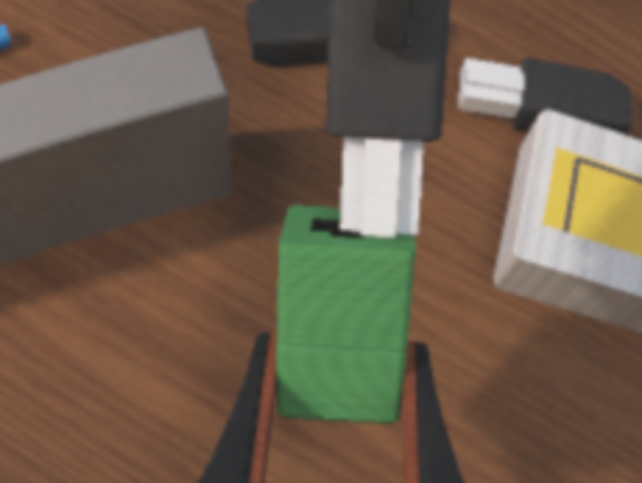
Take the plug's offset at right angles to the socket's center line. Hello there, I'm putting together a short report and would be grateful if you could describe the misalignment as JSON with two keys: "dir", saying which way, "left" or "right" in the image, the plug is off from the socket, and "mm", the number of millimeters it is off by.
{"dir": "right", "mm": 5}

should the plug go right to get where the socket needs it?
no

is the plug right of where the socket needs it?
yes
